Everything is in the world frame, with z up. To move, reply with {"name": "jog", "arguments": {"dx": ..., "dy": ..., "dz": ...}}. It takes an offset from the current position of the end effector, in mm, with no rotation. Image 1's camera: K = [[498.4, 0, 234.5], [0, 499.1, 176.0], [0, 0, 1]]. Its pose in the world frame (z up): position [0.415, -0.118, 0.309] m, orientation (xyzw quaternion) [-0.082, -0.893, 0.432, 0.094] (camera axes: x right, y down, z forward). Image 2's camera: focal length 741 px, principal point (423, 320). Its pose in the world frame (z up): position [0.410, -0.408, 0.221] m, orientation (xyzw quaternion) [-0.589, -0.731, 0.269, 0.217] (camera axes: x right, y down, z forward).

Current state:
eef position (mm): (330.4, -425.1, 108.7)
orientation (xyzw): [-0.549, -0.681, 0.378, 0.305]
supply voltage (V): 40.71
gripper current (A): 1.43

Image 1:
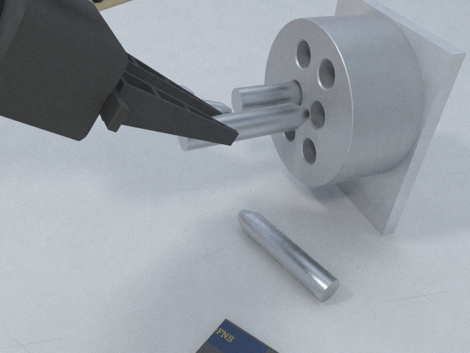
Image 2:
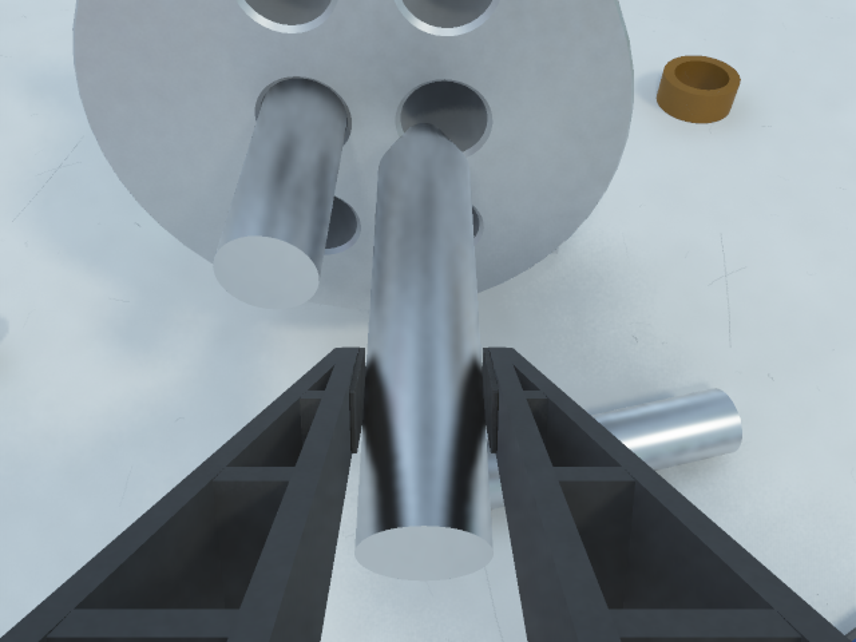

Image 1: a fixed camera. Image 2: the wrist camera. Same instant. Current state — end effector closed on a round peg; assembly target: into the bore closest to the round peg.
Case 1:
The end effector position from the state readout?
(330.4, -425.1, 108.7)
